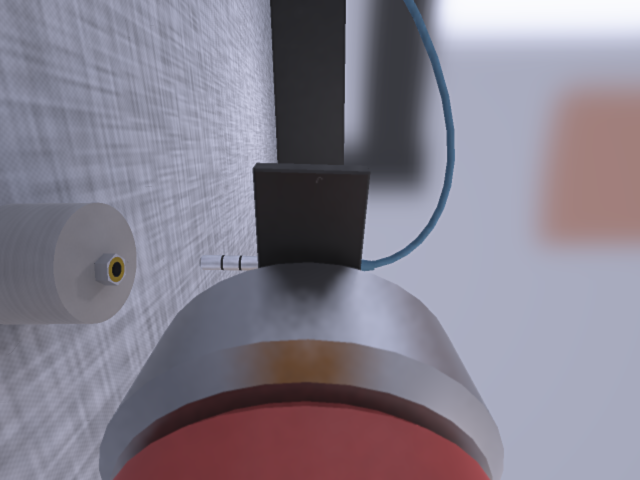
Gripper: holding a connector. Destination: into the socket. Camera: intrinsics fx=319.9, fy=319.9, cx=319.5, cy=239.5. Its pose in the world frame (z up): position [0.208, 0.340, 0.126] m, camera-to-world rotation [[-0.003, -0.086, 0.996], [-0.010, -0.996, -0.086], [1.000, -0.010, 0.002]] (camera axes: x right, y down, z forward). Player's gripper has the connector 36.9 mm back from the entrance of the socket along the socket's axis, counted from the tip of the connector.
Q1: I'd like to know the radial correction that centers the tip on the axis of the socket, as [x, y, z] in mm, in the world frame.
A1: [1.4, -3.0, 0.0]
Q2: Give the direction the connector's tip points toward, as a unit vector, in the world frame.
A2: [-0.03, 0.03, -1.00]
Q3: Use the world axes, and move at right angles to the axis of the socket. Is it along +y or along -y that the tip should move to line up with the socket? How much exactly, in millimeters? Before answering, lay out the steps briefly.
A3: Move toward the bottom of the picture ≈ 2.7 mm, along [-0.16, -0.99, 0.00]
Move to the far side ≈ 1.8 mm, along [0.99, -0.16, 0.00]
y: 2.7 × -0.99 + 1.8 × -0.16 = -3.0 mm
Answer: -y, 3.0 mm
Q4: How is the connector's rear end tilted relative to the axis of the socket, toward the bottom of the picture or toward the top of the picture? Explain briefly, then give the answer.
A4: Tip at (201, 262)
20 mm back along its center line: (248, 263)
If it were straight, that would be at (248, 261)
The difference has a component of 1.4 px toward the bottom of the picture
At about 2.35 px/mm, that's 1.4 / 2.35 = 0.6 mm
Its rear end leans asin(0.6 / 20) = 2° that way, so its tip points toward the top of the picture
Answer: Down
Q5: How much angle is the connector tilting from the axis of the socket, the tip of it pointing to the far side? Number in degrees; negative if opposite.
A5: -2
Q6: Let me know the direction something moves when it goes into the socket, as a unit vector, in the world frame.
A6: [0.00, 0.00, -1.00]
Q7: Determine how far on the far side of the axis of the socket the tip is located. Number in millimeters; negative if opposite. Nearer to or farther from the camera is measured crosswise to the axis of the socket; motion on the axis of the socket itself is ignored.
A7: -1.8
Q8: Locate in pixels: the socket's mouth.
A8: (116, 269)
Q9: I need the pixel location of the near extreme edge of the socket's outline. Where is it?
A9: (111, 269)
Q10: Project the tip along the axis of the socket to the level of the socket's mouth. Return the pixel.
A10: (114, 263)
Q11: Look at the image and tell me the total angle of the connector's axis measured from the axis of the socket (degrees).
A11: 2°
